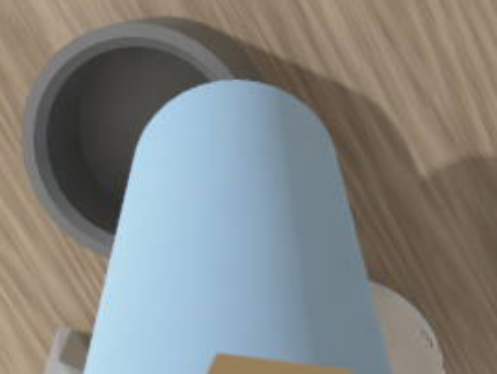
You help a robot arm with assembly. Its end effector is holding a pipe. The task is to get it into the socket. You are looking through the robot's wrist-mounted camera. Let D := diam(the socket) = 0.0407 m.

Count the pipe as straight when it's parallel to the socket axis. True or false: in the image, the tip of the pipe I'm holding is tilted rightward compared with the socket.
False

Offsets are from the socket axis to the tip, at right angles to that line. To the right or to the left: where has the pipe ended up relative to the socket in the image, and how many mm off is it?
To the right, 22 mm

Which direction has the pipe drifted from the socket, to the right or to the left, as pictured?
It has drifted to the right.

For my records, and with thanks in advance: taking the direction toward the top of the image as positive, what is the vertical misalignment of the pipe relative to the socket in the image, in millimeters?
-4 mm

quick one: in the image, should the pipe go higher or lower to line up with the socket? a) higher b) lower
a

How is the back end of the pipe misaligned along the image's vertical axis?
Tilted down

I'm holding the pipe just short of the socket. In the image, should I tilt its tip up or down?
Down

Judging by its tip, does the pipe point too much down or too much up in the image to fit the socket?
up
